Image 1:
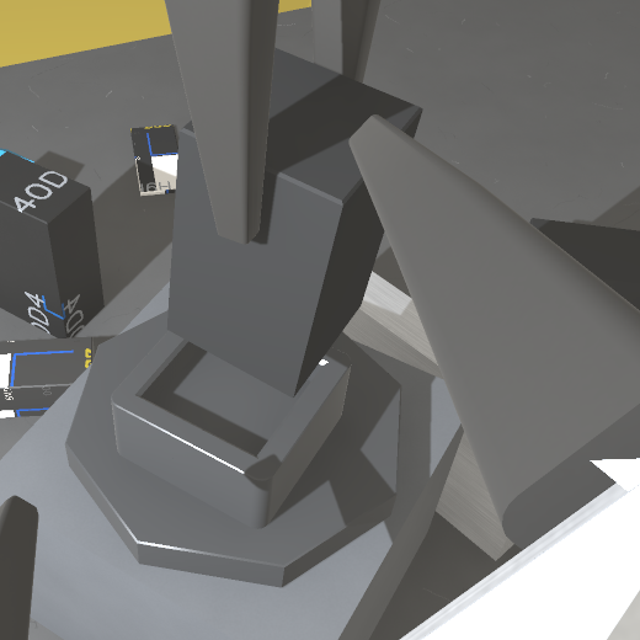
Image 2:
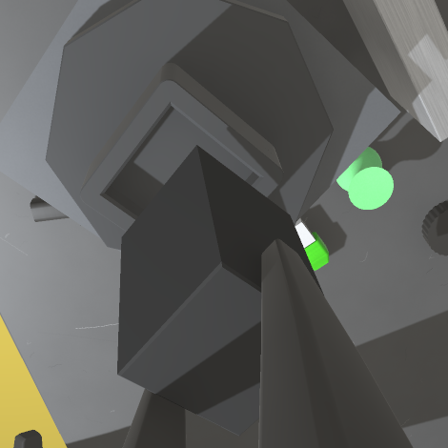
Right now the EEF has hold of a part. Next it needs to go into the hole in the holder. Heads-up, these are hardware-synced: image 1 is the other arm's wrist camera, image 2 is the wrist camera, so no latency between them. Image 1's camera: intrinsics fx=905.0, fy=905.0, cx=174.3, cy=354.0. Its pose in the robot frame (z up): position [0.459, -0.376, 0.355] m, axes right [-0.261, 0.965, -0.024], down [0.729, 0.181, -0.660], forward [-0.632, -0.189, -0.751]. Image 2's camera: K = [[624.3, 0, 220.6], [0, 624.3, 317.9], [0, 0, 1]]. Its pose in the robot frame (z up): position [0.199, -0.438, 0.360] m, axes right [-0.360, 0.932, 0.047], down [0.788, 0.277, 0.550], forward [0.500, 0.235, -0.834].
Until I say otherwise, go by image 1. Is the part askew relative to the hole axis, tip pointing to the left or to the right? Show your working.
Tip at [265, 318]
50 mm back along its center line: [291, 185]
If it were straight, that would be at [275, 177]
The difference has a component of 15.5 px to the right
At about 4.14 px/mm, that's 15.5 / 4.14 = 3.7 mm
Its back end leans asin(3.7 / 50) = 4° that way, so its tip points to the left
Answer: left

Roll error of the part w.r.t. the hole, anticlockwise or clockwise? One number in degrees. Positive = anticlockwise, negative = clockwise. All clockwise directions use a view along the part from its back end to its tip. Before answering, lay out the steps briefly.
Across its tip, its midline runs from [207, 288] to [326, 350]
Matched to the hole, that would run from [207, 288] to [326, 350]
So it's rolled about 0°
Answer: 0

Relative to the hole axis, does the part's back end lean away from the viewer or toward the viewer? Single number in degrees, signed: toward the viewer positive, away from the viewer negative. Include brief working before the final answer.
If it were straight, the part would be seen about 44° from end-on
It's seen about 41° from end-on
Its back end leans 44 - 41 = 3° toward the viewer, so its tip points away from the viewer
Answer: 3

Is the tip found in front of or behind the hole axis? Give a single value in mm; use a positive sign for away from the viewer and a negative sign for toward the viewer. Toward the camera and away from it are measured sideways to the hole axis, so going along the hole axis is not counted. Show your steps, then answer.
Image 1: tip at [265, 318], hole at [232, 378]
Image 2: tip at [206, 225], hole at [181, 186]
Let g be the gap along the axis, d the offset away from image 1's camera, and s the offset to the right in image 1
s ≈ 8.7 mm
In image 1 it looks 17.3 mm out along the axis: 0.64 g + 0.77 d - 0.02 s = 17.3
In image 2 it looks 12.7 mm out along the axis: 0.37 g - 0.92 d + 0.14 s = 12.7
Solving: g = 28.5 mm, d = -1.0 mm
Answer: -1.0

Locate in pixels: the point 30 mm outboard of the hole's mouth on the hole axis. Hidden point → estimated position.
[235, 311]

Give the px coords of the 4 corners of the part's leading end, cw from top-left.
[242, 250], [357, 307], [291, 397], [170, 330]

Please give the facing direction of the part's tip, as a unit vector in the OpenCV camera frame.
[-0.05, 0.62, 0.79]

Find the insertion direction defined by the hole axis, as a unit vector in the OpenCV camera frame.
[0.02, 0.66, 0.75]

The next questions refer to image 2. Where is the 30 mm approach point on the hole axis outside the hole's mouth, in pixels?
[181, 219]

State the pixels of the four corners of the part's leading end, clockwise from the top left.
[197, 146], [286, 214], [213, 292], [124, 235]

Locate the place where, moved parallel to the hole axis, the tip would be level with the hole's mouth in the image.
[204, 192]

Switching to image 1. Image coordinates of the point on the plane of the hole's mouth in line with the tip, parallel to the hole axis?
[260, 382]

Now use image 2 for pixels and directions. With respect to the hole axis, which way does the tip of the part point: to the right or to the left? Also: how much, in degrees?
4 degrees left
